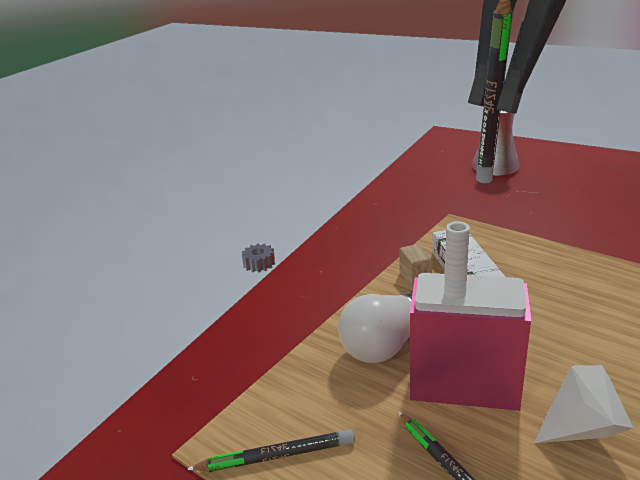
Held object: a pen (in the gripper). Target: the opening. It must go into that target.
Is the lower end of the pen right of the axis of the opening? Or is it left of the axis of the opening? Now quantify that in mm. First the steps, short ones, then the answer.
Leading end at (483, 180), opening at (457, 226)
Gap along the axis ≈ 29.0 mm
Pushed straight in, it lands at (480, 229)
Its miss has a component of 22.9 px right
Scale that way ≈ 1.91 px/mm
Offset = 22.9 / 1.91 = 12.0 mm
=> 12.0 mm right
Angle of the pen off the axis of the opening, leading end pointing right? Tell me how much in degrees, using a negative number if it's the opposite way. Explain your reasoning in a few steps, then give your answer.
Leading end at (483, 180)
50 mm back along its center line: (494, 87)
If it were straight, that would be at (490, 83)
The difference has a component of 4.4 px right
At about 2.21 px/mm, that's 4.4 / 2.21 = 2.0 mm
Its top leans asin(2.0 / 50) = 2° that way, so its leading end points left
=> -2
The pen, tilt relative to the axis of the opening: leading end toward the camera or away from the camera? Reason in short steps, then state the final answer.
Leading end at (483, 180)
50 mm back along its center line: (494, 87)
If it were straight, that would be at (490, 83)
The difference has a component of 2.9 px toward the camera
At about 0.65 px/mm, that's 2.9 / 0.65 = 4.5 mm
Its top leans asin(4.5 / 50) = 5° that way, so its leading end points away from the camera
=> Away
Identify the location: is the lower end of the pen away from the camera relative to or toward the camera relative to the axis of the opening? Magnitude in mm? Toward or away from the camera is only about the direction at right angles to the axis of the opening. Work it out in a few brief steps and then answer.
Leading end at (483, 180), opening at (457, 226)
Gap along the axis ≈ 29.0 mm
Pushed straight in, it lands at (480, 229)
Its miss has a component of 1.7 px toward the camera
Scale that way ≈ 0.91 px/mm
Offset = 1.7 / 0.91 = 1.9 mm
=> 1.9 mm toward
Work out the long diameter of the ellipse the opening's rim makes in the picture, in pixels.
16
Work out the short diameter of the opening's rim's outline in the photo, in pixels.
8
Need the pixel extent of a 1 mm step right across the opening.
1.9
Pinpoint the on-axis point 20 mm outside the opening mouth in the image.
(459, 193)
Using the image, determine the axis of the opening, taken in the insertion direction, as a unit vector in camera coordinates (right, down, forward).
[0.07, 0.86, 0.50]
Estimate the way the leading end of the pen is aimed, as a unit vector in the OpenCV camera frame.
[0.05, 0.81, 0.59]
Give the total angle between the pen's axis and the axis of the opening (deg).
6
